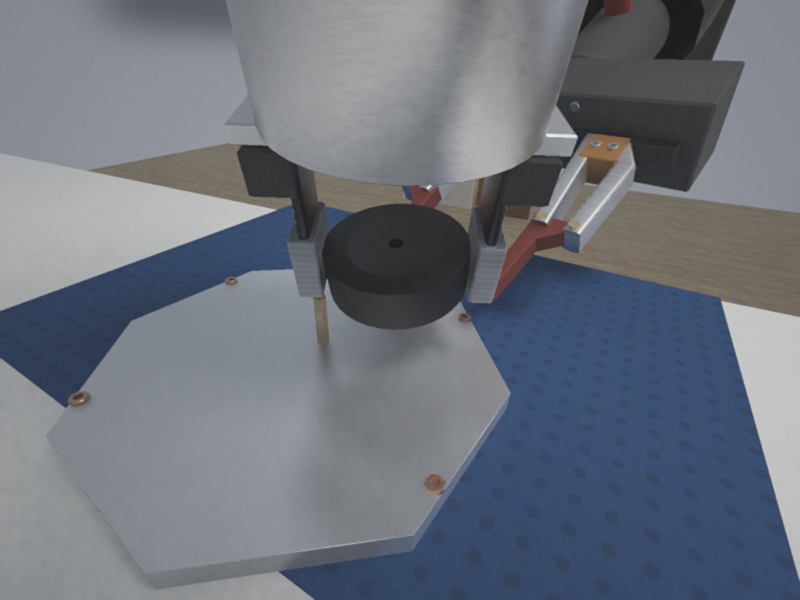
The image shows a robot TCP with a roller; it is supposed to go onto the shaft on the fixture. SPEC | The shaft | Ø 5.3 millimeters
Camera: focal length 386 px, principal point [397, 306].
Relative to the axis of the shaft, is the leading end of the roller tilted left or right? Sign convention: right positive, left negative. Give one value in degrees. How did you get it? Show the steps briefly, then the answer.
Leading end at [397, 279]
10 mm back along its center line: [396, 259]
If it were straight, that would be at [398, 256]
The difference has a component of 2.6 px left
At about 2.58 px/mm, that's 2.6 / 2.58 = 1.0 mm
Its upper end leans asin(1.0 / 10) = 6° that way, so its leading end points right
Answer: 6
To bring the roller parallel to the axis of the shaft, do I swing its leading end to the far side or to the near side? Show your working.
Leading end at [397, 279]
10 mm back along its center line: [396, 259]
If it were straight, that would be at [398, 256]
The difference has a component of 2.6 px to the near side
At about 1.15 px/mm, that's 2.6 / 1.15 = 2.3 mm
Its upper end leans asin(2.3 / 10) = 13° that way, so its leading end points to the far side
Answer: Near side
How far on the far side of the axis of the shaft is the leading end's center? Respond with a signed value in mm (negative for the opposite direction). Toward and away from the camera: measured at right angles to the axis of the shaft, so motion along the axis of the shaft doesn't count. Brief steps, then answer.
Leading end at [397, 279], shaft at [319, 295]
Gap along the axis ≈ 9.5 mm
Pushed straight on, it lands at [397, 299]
Its miss has a component of 5.6 px to the near side
Scale that way ≈ 1.24 px/mm
Offset = 5.6 / 1.24 = 4.5 mm
Answer: -4.5
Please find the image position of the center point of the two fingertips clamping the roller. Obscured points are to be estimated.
[396, 278]
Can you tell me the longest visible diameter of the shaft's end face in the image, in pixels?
11 px
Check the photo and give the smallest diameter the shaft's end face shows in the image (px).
5 px
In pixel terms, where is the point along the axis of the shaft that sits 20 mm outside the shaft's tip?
[315, 251]
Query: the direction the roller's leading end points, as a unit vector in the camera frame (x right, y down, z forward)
[0.05, 0.69, 0.72]
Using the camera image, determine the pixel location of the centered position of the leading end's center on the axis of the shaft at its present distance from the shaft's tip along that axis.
[317, 275]
